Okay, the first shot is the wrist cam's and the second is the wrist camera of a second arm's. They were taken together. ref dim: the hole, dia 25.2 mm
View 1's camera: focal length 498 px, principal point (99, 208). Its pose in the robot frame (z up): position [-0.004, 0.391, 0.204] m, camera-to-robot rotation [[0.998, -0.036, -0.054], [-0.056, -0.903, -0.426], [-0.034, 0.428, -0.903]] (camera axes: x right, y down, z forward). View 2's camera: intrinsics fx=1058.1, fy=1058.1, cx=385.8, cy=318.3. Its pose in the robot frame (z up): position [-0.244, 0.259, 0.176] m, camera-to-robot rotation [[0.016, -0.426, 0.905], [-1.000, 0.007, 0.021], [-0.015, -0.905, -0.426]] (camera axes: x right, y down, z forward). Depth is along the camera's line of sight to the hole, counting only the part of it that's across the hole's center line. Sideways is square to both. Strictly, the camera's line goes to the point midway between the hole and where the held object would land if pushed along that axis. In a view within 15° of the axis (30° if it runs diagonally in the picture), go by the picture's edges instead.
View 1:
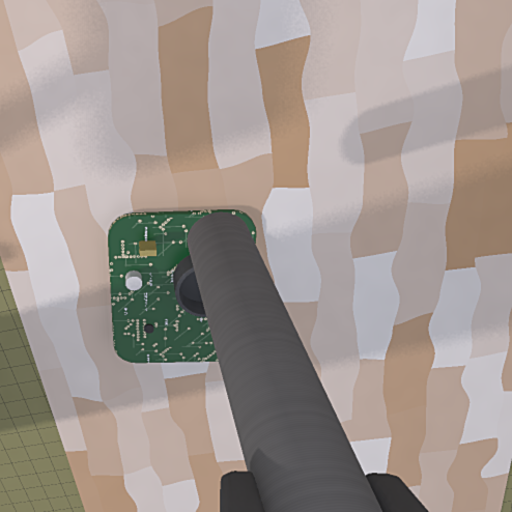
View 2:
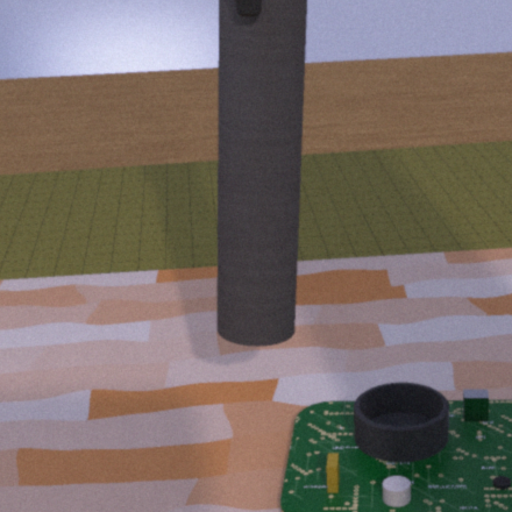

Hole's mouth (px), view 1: (207, 291)
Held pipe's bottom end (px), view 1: (217, 238)
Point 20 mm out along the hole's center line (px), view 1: (215, 320)
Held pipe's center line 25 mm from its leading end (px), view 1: (233, 282)
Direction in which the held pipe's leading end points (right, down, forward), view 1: [0.00, -0.50, 0.87]
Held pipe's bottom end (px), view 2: (256, 329)
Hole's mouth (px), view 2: (401, 404)
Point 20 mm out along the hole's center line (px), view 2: (400, 344)
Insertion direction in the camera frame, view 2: [0.02, 0.90, 0.43]
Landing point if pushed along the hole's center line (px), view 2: (262, 408)
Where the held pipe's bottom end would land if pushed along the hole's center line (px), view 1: (206, 207)

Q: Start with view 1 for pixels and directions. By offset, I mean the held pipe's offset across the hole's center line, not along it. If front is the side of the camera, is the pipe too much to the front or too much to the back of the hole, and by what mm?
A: Too much to the front, 40.1 mm.

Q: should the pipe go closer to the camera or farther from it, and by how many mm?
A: farther from the camera, 40.1 mm

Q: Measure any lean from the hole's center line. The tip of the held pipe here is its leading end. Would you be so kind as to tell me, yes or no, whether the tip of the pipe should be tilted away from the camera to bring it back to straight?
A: Yes

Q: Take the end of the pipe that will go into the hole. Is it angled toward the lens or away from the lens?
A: Toward the lens
